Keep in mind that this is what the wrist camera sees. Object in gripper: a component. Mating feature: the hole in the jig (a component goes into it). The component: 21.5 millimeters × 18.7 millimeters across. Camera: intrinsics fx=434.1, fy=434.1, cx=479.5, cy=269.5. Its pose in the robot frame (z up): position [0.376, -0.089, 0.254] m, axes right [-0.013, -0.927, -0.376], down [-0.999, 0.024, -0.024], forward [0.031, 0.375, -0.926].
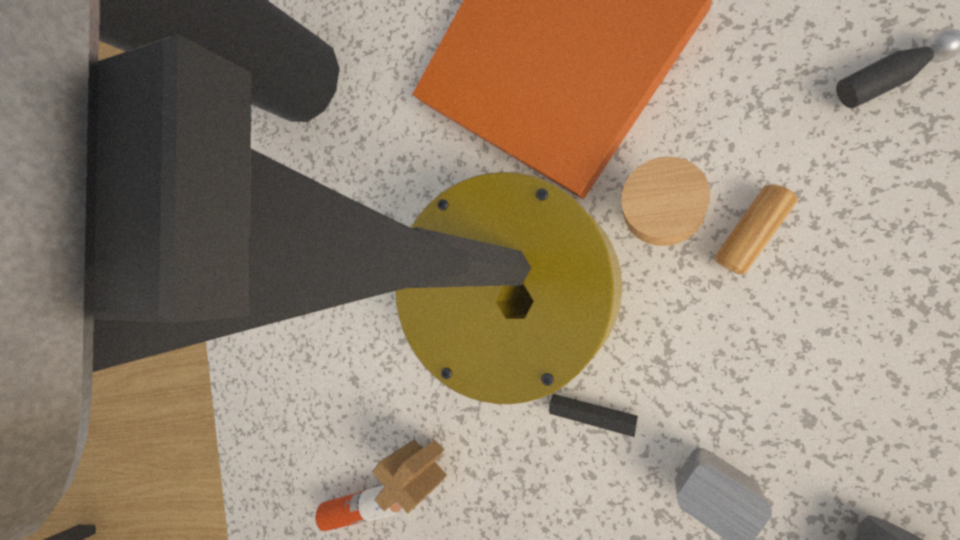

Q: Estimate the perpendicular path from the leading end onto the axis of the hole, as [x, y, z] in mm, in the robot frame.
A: [-18.2, -0.8, 0.0]

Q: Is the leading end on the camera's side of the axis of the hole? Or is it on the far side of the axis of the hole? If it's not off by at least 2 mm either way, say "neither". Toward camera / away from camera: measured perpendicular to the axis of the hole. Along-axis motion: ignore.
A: neither

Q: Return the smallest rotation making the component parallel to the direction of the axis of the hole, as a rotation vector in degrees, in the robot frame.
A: [0, 0, 0]

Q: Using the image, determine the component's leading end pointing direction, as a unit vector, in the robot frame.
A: [0.00, 0.00, -1.00]

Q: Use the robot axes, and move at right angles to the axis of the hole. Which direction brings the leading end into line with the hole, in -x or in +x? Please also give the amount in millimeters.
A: -x, 18.2 mm

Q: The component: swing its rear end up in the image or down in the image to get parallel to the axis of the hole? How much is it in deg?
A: 0°
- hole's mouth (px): (514, 301)
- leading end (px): (512, 268)
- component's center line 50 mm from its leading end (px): (477, 264)
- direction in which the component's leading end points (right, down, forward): [0.38, 0.02, 0.93]
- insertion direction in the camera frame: [0.38, 0.02, 0.93]
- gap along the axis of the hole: 0.8 mm
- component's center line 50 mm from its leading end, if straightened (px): (477, 264)
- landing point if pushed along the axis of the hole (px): (512, 268)
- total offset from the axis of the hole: 18.3 mm
